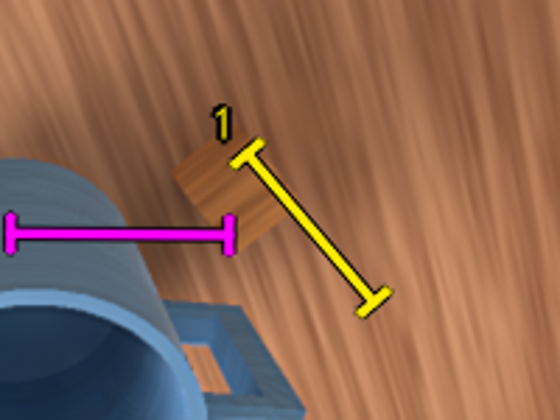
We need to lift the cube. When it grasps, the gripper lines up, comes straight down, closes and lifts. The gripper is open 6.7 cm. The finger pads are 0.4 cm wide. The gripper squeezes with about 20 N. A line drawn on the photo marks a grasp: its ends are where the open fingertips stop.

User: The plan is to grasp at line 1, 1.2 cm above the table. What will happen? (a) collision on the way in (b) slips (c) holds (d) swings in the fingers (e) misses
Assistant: a
